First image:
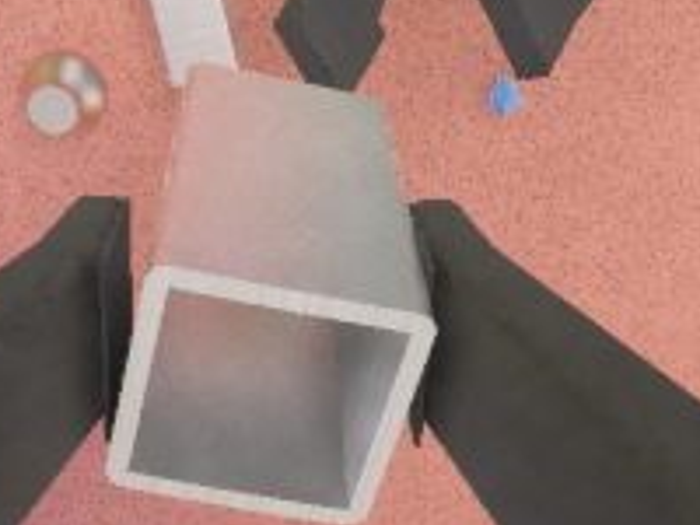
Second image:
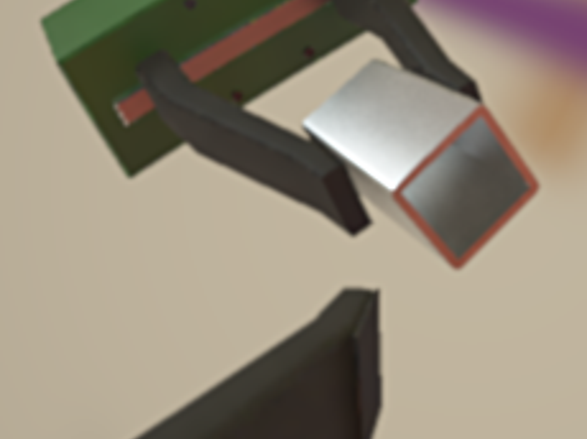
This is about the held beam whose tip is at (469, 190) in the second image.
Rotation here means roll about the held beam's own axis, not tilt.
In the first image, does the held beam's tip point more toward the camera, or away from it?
Away

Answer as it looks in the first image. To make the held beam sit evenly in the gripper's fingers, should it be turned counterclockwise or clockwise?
Counterclockwise

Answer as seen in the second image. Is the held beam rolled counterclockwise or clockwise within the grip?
Counterclockwise

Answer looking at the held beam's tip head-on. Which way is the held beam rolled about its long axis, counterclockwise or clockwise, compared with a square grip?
Counterclockwise

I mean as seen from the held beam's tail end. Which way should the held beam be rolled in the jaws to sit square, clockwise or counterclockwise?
Counterclockwise
